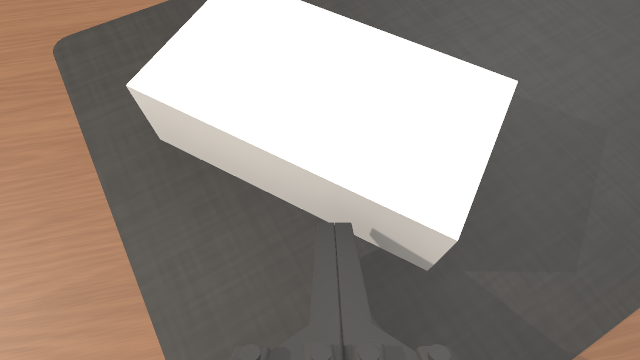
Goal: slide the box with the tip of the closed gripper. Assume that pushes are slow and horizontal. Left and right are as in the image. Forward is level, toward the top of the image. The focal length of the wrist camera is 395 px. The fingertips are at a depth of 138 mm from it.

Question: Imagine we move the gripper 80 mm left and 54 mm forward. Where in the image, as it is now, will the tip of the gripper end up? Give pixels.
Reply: (136, 119)

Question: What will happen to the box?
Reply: It slides along with almost no turn.

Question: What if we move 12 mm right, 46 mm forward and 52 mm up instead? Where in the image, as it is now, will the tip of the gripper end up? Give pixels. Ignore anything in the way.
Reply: (380, 36)

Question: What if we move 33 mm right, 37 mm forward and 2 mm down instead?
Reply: (414, 158)

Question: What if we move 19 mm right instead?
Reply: (389, 247)

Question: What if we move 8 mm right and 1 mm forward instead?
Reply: (357, 244)

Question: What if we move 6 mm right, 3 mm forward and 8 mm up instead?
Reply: (353, 230)

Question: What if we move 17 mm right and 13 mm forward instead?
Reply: (378, 212)

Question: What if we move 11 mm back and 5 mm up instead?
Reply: (334, 275)
